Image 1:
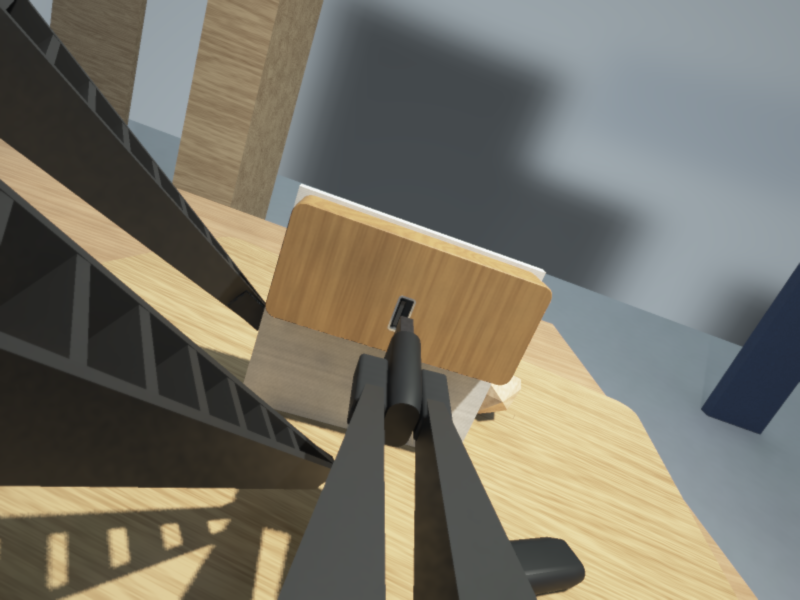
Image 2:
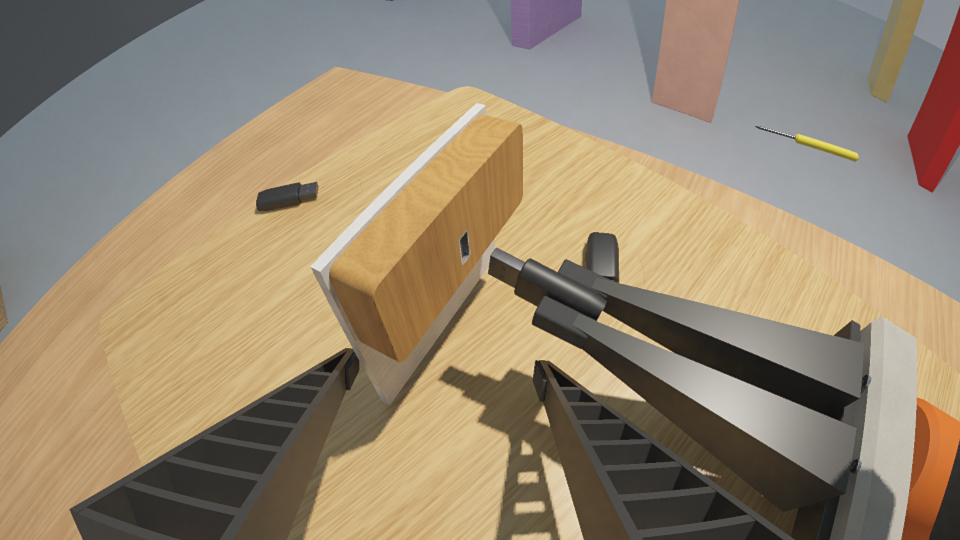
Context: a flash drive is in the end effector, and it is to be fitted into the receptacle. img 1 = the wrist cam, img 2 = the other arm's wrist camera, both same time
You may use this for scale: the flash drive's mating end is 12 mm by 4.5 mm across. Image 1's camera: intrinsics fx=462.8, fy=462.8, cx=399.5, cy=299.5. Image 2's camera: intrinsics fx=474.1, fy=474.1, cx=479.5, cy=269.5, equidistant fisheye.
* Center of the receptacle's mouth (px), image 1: (401,314)
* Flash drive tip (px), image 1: (401,331)
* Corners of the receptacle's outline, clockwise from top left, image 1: (401,297), (414,301), (402,332), (389,328)
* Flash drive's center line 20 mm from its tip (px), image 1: (400,369)
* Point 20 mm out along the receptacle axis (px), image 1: (405,339)
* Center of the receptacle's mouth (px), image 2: (464,247)
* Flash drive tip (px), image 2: (491,260)
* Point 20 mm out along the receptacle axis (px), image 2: (514,266)
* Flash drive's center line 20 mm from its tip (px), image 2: (541,286)
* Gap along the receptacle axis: 11 mm
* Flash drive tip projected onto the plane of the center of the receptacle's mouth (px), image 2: (465,250)
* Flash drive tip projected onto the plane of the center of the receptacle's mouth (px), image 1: (400,318)

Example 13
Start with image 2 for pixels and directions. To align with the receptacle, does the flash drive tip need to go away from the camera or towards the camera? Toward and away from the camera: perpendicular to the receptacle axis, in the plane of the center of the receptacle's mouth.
Towards

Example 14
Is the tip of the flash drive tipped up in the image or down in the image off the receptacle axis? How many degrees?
7° up

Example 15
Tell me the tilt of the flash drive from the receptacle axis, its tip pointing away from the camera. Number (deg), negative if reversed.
-8

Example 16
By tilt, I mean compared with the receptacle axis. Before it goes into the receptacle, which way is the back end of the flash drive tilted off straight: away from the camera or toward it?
The back end is tilted 8° away from the camera.

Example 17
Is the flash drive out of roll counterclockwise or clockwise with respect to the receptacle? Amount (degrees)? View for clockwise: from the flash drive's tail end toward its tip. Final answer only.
3° counterclockwise

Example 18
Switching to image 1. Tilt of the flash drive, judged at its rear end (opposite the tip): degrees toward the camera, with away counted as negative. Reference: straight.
-9°

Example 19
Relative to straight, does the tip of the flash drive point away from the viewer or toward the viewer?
toward
